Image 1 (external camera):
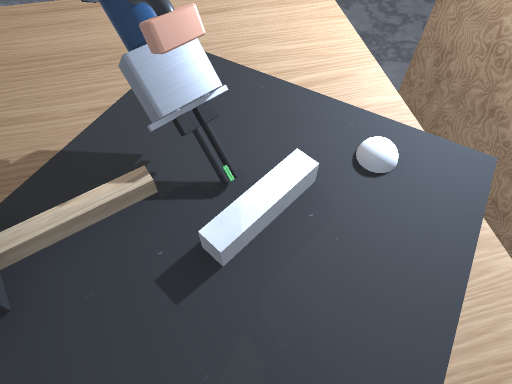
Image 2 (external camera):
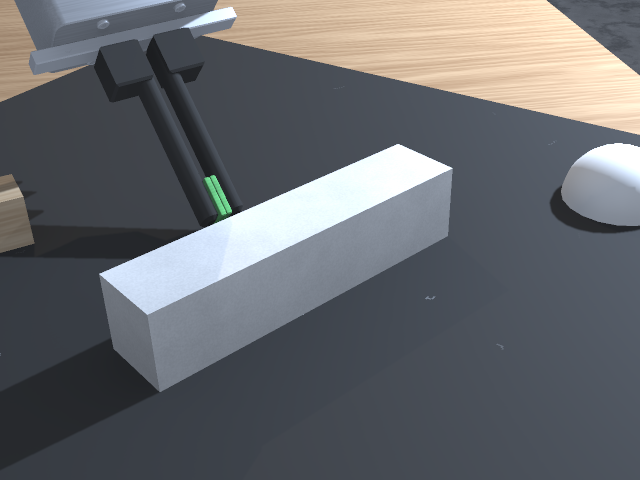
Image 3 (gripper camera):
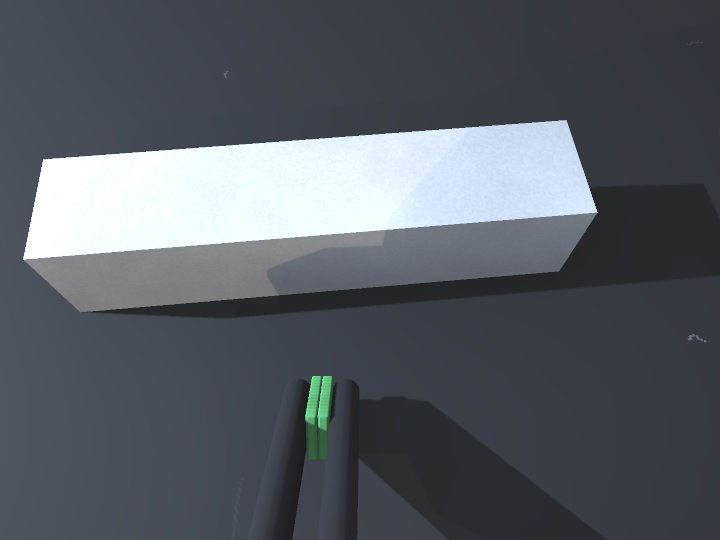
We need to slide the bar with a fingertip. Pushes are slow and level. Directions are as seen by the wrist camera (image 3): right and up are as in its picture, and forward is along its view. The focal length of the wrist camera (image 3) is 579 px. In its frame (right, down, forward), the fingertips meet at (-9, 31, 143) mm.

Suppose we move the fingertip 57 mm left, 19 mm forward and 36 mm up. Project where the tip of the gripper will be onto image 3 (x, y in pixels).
(122, 252)

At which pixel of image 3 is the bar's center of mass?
(316, 218)

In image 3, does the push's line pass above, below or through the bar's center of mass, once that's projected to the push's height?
Below it

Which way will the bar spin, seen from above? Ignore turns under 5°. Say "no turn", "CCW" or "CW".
CW

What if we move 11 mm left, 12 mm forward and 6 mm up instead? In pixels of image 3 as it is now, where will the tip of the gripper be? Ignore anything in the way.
(283, 363)

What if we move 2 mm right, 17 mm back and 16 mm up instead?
(329, 339)
